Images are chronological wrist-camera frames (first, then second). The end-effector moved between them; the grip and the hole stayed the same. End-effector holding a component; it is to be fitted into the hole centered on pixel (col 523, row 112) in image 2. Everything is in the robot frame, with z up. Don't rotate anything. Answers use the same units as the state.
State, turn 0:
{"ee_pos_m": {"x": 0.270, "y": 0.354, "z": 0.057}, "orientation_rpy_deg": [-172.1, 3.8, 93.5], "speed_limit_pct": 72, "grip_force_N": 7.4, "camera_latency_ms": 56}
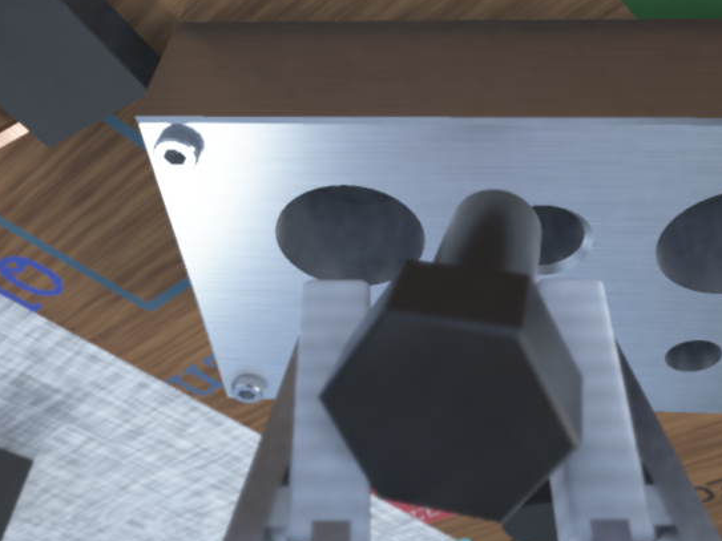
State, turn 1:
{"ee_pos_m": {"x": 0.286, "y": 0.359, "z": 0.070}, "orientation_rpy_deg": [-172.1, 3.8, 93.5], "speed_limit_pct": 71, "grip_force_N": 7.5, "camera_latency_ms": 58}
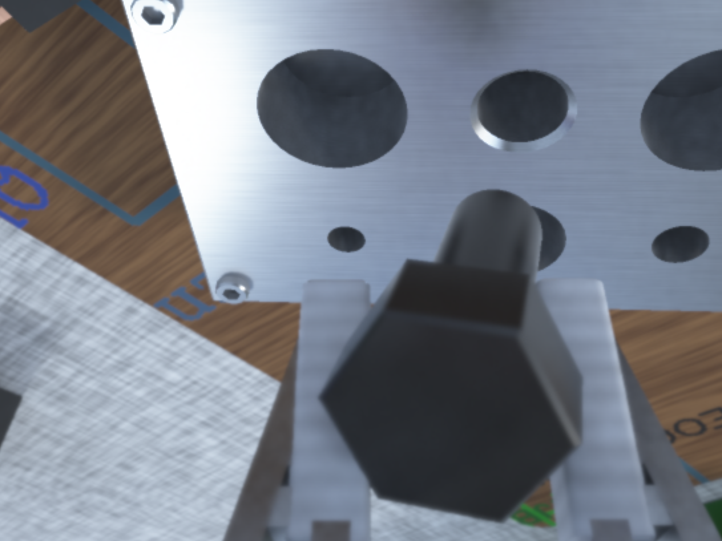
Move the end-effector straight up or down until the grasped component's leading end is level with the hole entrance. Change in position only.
{"x": 0.000, "y": 0.000, "z": -0.027}

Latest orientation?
[-172.1, 3.8, 93.5]
